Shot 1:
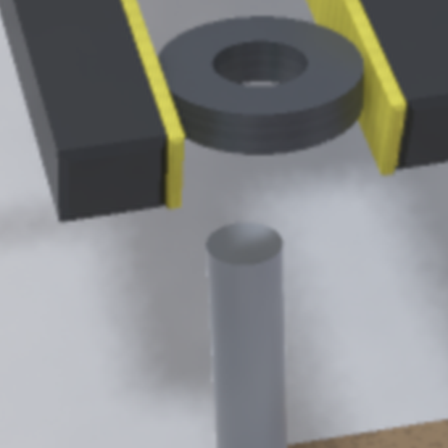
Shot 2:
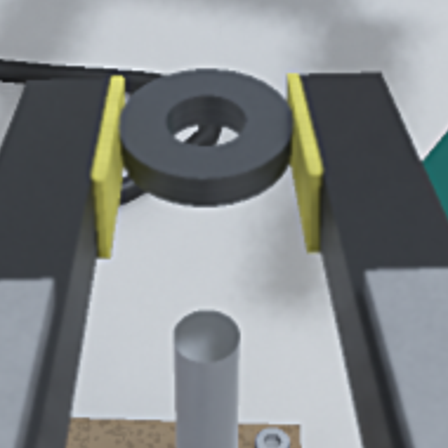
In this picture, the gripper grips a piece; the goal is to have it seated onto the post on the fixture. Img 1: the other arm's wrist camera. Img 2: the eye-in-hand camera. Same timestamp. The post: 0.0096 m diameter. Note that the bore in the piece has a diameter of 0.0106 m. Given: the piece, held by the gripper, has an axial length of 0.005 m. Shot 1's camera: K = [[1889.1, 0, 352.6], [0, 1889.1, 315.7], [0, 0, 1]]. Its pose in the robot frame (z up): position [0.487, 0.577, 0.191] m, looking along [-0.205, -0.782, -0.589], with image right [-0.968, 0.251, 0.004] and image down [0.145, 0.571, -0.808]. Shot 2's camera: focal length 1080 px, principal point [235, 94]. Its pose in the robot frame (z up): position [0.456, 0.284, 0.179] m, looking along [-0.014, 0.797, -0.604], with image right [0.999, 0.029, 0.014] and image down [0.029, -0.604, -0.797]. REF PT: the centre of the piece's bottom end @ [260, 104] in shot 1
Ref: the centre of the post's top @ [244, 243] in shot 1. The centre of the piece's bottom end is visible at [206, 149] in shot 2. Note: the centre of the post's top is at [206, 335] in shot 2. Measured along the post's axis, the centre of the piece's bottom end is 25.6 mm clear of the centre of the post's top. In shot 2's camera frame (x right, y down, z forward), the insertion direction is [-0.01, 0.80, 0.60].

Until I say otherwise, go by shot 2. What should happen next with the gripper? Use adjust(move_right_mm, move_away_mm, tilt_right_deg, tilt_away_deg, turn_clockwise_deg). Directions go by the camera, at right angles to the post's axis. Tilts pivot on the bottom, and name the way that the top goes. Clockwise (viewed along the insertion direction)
adjust(-0.1, -10.4, 1, 0, 0)
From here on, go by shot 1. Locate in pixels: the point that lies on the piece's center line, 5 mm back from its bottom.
[260, 64]
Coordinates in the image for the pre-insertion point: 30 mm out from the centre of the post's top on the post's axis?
[236, 27]
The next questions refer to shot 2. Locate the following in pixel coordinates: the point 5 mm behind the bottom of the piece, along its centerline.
[206, 121]
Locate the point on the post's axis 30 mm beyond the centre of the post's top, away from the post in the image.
[206, 176]
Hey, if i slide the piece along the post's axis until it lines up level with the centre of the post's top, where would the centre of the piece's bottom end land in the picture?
[207, 280]
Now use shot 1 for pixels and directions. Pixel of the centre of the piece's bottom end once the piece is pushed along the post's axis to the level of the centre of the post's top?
[265, 289]
